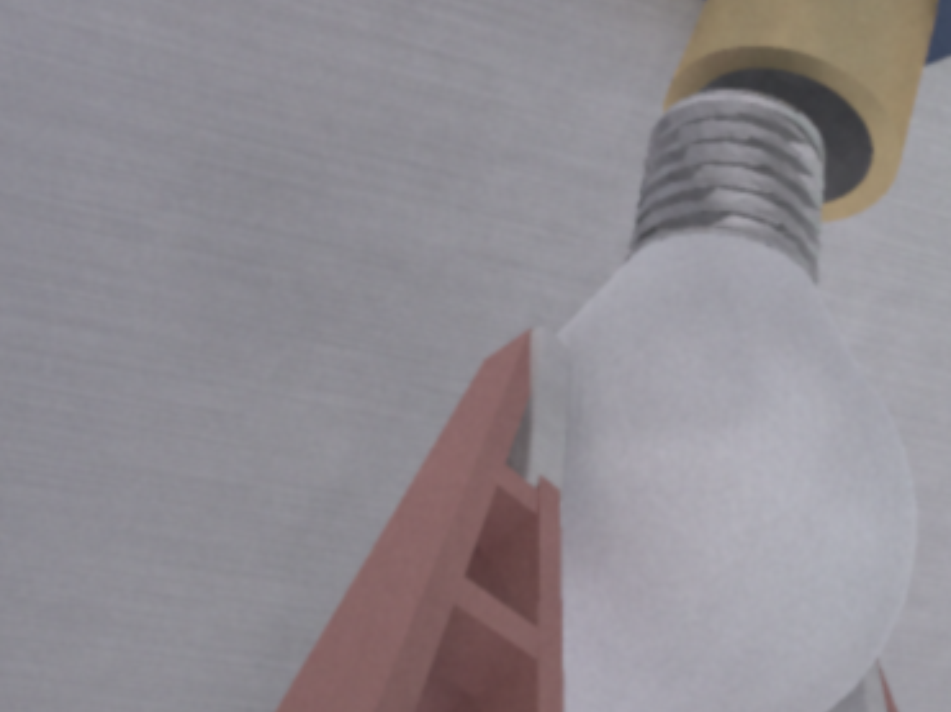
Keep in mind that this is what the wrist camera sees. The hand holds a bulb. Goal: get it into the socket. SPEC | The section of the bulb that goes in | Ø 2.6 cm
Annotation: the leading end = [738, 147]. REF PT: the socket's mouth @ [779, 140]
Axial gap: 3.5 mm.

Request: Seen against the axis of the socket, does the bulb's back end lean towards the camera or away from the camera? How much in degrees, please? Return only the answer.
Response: 0 deg
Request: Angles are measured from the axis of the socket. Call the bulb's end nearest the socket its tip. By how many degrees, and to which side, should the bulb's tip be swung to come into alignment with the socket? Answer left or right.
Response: 9 degrees, right
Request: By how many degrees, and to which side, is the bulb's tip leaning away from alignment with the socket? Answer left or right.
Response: 9 degrees, left
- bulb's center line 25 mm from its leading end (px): [719, 289]
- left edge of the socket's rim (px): [689, 109]
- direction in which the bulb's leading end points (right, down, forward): [0.11, -0.77, 0.62]
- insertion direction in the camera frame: [0.26, -0.73, 0.63]
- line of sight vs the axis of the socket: 47 deg
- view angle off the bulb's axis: 48 deg
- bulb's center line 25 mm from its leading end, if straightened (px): [690, 280]
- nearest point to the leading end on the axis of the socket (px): [773, 157]
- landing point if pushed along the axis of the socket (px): [744, 131]
